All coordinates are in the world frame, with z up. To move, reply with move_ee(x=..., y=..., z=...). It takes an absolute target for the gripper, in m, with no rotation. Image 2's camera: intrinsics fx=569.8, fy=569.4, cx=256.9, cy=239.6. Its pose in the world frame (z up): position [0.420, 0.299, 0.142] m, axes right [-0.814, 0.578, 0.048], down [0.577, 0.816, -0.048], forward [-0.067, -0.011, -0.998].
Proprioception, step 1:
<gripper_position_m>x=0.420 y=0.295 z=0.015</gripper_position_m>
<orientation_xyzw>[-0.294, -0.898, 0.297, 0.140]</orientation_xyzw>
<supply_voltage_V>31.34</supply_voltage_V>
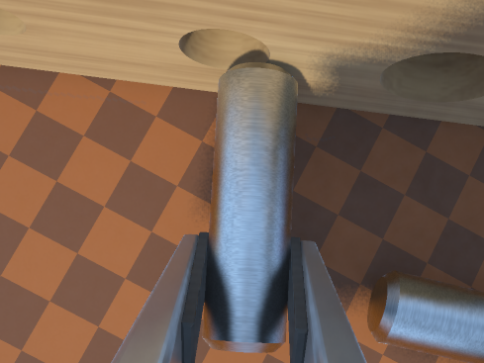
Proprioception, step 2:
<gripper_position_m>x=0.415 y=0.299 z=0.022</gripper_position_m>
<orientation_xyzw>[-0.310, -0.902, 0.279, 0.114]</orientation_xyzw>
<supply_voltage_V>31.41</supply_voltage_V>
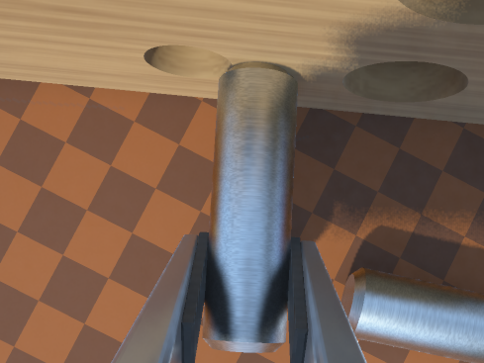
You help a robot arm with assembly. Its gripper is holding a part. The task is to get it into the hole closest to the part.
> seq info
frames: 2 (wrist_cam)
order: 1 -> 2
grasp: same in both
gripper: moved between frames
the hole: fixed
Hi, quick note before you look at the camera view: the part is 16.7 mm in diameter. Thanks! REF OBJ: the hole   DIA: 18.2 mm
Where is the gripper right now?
x=0.415 y=0.299 z=0.022
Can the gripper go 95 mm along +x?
move_ee(x=0.510, y=0.299, z=0.022)
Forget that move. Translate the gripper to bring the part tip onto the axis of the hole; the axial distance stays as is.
move_ee(x=0.426, y=0.290, z=0.024)
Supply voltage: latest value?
31.41 V
